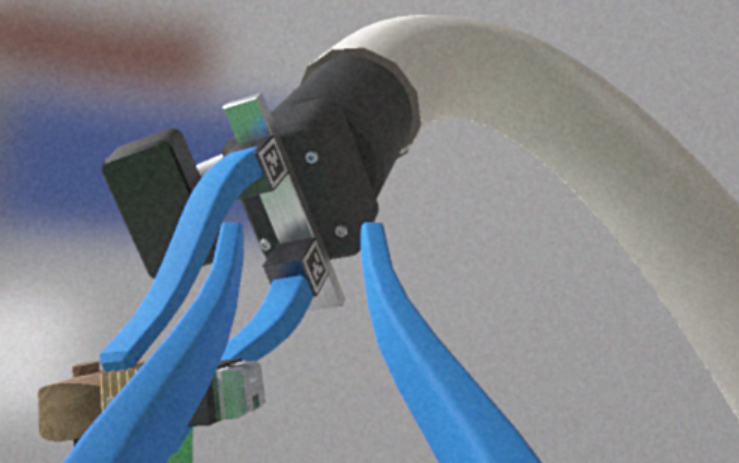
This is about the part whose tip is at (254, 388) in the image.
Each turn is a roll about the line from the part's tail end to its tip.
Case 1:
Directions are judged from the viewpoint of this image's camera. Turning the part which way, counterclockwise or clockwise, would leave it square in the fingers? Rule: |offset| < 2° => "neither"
Counterclockwise
